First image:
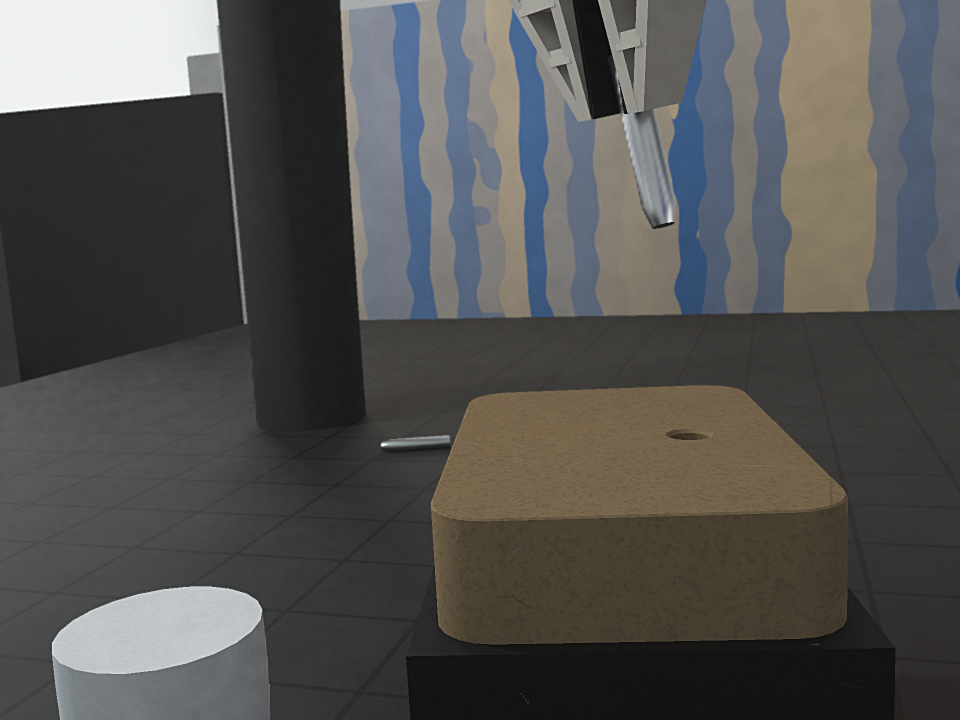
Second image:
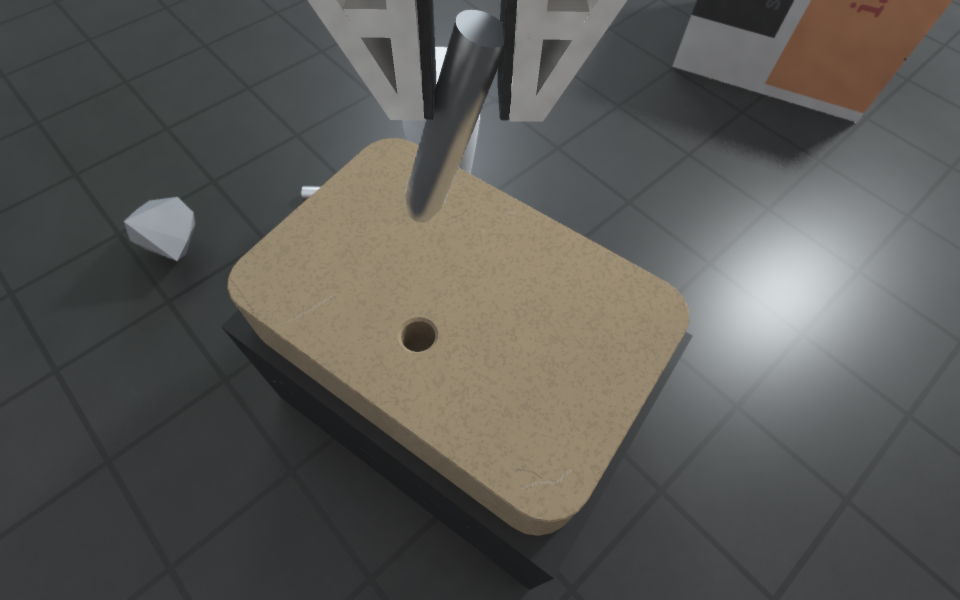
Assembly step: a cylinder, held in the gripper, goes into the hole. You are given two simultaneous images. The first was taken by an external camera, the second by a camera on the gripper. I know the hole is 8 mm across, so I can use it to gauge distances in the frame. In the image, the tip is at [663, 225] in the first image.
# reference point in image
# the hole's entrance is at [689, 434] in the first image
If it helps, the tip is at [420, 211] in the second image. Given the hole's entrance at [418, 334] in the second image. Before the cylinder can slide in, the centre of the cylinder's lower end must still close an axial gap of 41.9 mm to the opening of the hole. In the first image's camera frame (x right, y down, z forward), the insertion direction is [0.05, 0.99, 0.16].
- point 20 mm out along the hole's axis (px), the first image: [687, 336]
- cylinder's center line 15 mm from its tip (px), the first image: [646, 152]
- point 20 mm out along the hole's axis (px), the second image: [410, 291]
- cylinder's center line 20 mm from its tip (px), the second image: [450, 124]
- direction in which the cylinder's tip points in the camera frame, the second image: [-0.30, 0.49, 0.82]
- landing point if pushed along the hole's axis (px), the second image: [432, 324]
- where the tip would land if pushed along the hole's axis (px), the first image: [668, 433]

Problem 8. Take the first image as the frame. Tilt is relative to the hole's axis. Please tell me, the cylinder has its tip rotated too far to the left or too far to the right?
Too far to the right.

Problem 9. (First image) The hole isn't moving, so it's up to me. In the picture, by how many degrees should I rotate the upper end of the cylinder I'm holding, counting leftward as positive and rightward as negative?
-11.4°

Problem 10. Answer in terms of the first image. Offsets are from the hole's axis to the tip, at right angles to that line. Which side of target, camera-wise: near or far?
Far.

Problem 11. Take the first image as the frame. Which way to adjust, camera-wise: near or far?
Near.

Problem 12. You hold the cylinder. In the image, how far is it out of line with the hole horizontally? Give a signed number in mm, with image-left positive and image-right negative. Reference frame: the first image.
+4.3 mm

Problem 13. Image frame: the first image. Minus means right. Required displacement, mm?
-4.3 mm

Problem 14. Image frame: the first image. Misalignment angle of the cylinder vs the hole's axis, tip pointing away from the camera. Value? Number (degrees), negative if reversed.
-11.7

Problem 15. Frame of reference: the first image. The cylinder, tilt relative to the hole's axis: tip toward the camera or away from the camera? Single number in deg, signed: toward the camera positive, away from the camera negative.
11.7
